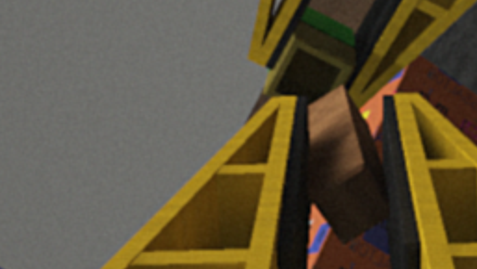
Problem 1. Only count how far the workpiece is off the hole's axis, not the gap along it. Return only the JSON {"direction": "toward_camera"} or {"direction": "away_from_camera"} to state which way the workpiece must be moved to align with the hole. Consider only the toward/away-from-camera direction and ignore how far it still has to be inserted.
{"direction": "toward_camera"}
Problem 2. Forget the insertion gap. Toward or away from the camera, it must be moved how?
Toward the camera
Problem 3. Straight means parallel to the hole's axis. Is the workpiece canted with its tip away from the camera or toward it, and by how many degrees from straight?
Tip away from the camera, 4°
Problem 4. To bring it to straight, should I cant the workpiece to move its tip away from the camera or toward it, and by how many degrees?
Tip toward the camera, 4°
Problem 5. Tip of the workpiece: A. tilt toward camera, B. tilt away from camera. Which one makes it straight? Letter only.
A
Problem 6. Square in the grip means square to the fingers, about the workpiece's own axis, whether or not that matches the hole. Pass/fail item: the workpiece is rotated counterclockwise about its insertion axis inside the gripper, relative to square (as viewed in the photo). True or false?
True
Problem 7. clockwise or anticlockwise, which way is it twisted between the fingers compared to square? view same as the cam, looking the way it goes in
anticlockwise
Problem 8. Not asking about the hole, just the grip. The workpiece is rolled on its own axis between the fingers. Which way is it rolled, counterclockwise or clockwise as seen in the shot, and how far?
Counterclockwise, 31°
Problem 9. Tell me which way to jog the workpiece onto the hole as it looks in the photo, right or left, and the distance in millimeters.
Left, 4.6 millimeters
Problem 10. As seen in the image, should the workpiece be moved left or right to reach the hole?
Left
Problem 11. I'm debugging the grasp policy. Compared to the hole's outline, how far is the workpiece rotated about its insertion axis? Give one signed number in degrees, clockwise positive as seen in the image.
30°
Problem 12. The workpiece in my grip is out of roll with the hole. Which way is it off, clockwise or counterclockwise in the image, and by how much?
Clockwise, by 30°.
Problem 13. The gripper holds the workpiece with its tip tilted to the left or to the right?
The tip is tilted to the left.
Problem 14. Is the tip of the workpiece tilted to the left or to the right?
The tip is tilted to the left.
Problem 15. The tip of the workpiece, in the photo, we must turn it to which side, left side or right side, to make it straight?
right
